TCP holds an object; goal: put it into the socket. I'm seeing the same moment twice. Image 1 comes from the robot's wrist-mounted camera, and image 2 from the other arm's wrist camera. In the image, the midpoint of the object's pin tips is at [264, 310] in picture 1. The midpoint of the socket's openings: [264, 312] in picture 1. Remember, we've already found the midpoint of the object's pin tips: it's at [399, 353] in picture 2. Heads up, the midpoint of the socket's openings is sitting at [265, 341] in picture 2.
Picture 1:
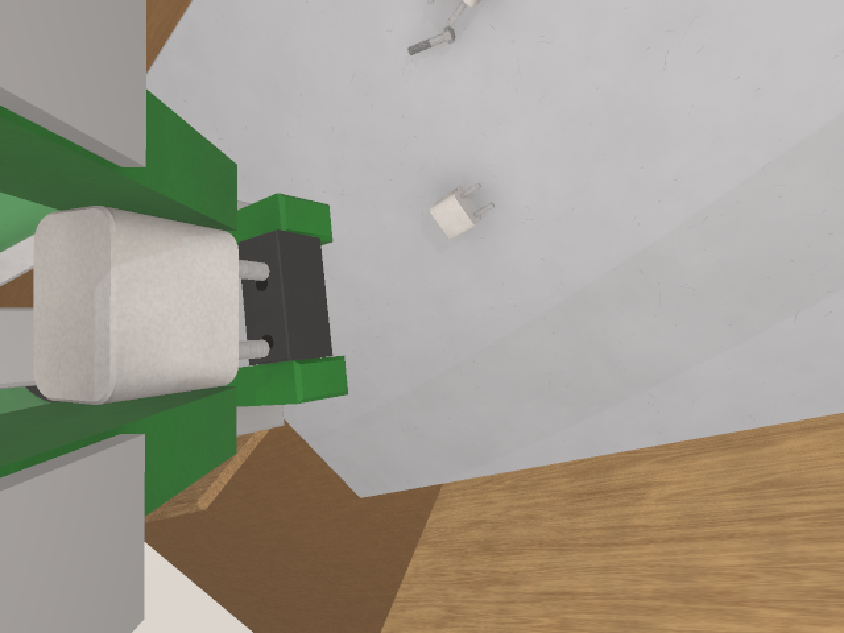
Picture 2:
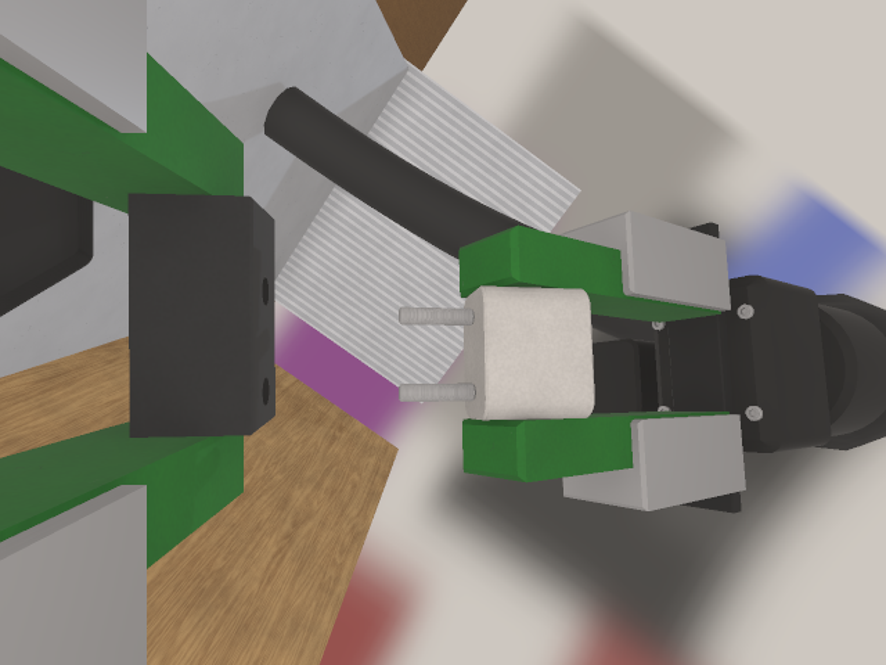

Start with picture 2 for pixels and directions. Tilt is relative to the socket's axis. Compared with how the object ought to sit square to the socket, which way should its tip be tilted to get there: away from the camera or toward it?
Away from the camera
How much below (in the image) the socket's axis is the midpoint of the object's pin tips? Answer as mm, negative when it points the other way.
3
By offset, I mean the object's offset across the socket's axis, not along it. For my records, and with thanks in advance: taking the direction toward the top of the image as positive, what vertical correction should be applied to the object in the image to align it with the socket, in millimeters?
+3 mm
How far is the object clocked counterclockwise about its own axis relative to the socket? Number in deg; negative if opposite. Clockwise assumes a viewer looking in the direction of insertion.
-8
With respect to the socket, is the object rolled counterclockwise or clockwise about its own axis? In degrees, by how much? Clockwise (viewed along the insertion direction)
clockwise, 8°
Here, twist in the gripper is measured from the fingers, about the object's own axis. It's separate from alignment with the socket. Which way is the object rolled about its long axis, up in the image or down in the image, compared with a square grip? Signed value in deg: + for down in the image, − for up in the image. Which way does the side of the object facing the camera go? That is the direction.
0
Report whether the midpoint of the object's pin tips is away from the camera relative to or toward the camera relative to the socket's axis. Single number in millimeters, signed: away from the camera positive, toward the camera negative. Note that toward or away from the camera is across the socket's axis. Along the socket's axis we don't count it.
28
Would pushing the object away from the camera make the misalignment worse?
Yes
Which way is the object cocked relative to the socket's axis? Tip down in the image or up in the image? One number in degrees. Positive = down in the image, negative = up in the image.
-1
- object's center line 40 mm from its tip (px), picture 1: [106, 306]
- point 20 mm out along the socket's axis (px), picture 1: [210, 311]
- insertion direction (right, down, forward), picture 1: [0.51, 0.01, 0.86]
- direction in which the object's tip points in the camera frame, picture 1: [0.42, 0.01, 0.91]
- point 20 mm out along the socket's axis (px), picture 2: [371, 341]
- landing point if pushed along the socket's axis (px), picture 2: [292, 354]
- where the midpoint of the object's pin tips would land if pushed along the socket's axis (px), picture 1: [332, 311]
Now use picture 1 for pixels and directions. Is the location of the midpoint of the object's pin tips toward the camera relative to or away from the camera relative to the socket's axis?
toward
